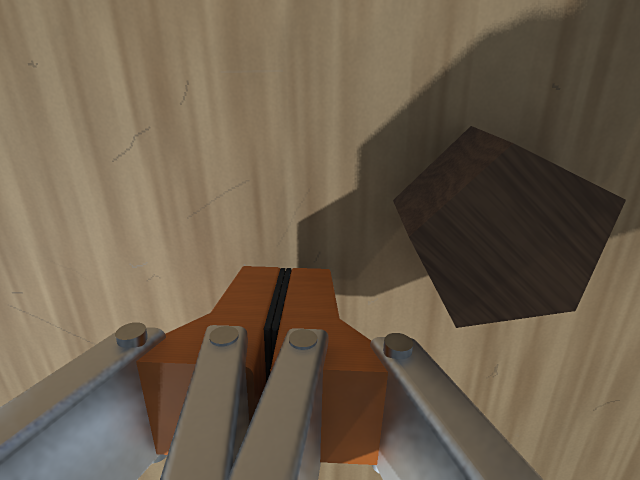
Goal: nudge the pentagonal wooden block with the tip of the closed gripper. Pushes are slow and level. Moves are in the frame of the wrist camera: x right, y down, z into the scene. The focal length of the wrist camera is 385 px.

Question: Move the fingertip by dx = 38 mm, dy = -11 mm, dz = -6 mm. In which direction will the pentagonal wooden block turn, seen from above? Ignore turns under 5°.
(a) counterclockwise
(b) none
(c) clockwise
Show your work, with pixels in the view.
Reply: The push goes from [286, 305] to [453, 263].
In the view, it goes mostly right.
The center of mass is at [492, 227].
The push's line passes below the center of mass.
Pushing right, below the center of mass, turns it counterclockwise.
Answer: a

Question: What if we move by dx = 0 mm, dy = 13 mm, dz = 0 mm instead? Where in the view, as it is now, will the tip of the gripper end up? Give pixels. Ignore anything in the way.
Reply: [286, 359]

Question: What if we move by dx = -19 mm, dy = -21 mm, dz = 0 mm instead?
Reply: [210, 220]

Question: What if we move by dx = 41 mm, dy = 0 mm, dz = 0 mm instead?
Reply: [455, 305]
